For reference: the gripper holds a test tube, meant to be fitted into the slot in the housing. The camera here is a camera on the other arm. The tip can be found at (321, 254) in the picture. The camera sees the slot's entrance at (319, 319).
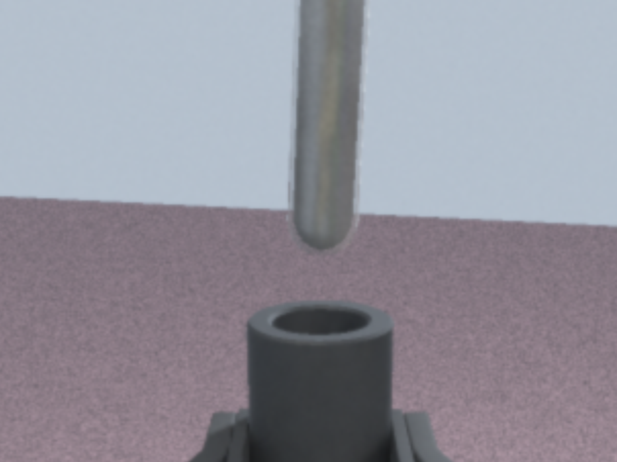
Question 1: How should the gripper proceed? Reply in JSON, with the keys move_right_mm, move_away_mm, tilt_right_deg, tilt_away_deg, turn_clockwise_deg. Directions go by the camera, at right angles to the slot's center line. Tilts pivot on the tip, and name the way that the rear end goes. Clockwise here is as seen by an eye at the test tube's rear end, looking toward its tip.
{"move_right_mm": -0.2, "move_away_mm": -0.2, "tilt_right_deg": -2, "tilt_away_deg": 2, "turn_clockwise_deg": 0}
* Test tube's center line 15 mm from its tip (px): (326, 132)
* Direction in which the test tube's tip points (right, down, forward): [-0.03, 0.91, 0.42]
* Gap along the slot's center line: 8.3 mm
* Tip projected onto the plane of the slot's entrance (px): (321, 318)
